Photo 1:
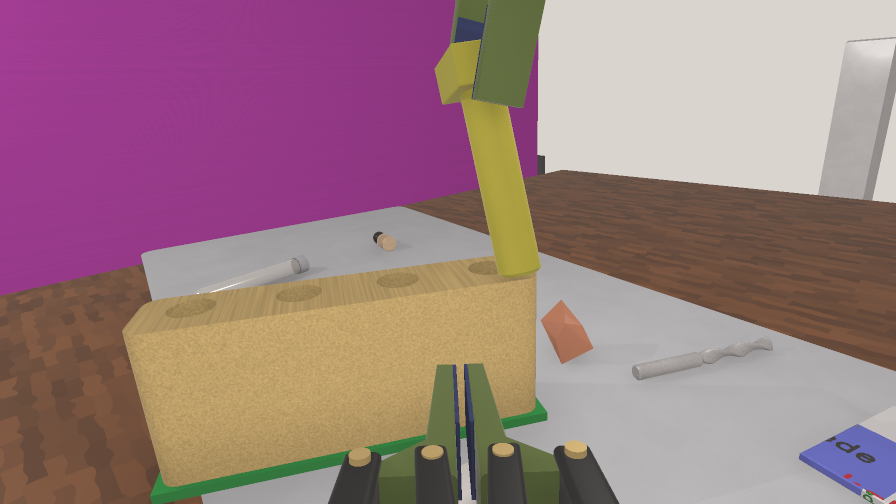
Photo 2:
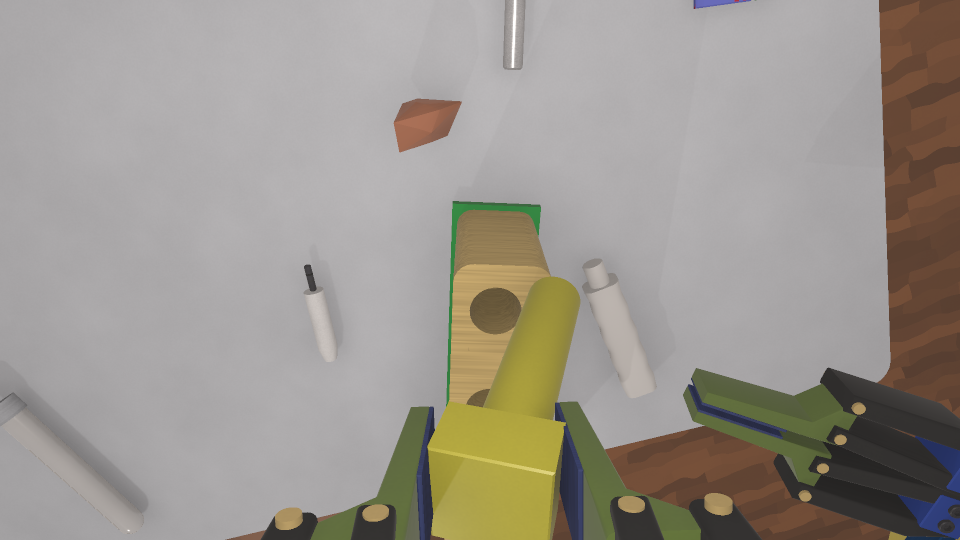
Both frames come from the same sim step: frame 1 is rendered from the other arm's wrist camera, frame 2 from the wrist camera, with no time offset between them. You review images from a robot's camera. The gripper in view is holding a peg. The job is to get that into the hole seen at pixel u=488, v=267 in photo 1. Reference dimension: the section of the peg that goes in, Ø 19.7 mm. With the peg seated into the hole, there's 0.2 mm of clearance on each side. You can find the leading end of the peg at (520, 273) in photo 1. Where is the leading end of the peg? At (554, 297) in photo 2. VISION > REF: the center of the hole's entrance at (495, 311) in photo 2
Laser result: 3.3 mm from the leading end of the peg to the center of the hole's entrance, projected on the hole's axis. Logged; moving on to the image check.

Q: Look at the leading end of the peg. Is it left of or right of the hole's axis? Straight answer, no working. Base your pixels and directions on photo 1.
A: right

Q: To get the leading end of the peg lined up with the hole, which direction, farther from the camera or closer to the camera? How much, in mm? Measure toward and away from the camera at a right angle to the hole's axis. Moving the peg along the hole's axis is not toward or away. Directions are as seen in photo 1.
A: farther, 17 mm

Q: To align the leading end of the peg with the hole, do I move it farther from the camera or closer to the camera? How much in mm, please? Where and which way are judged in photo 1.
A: farther, 17 mm

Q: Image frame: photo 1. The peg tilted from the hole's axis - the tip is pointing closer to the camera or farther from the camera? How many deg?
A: closer, 13°

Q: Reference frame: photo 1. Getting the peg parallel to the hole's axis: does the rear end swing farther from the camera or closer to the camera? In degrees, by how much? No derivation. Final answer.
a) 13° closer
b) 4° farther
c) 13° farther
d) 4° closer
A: a

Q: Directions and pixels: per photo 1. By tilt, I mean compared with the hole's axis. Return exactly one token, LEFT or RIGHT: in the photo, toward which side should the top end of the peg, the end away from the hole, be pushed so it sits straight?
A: RIGHT
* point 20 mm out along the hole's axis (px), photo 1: (487, 228)
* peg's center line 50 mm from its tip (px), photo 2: (529, 377)
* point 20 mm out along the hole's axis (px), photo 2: (497, 336)
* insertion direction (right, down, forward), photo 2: [-0.01, -0.37, 0.93]
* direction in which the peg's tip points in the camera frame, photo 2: [0.26, -0.45, 0.86]
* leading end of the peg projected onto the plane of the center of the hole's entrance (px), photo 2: (553, 294)
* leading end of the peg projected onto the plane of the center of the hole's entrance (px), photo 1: (520, 280)

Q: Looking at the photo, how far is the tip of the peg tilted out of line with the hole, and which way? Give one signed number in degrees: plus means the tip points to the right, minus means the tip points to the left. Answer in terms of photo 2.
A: 17°
